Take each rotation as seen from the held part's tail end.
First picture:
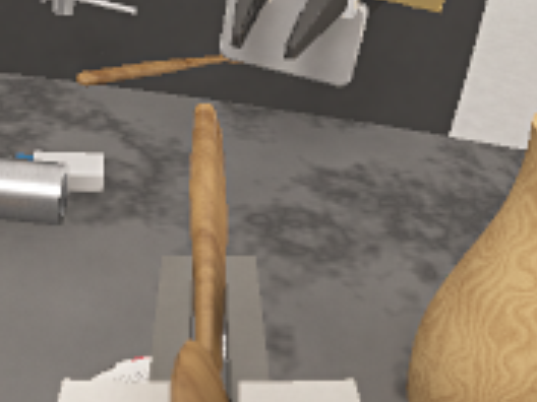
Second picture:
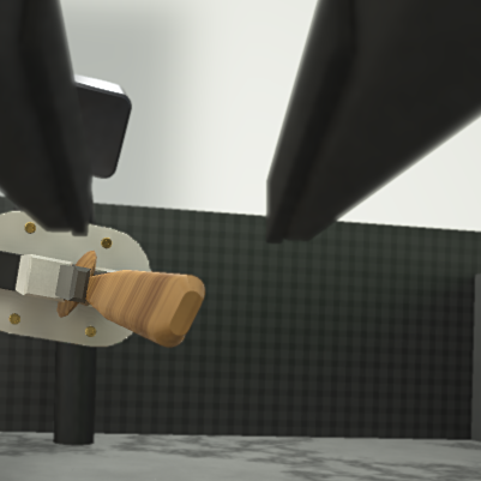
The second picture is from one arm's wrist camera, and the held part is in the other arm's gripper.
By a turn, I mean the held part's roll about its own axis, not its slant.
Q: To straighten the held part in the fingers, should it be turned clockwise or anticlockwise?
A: Clockwise
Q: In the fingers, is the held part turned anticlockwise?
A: Yes
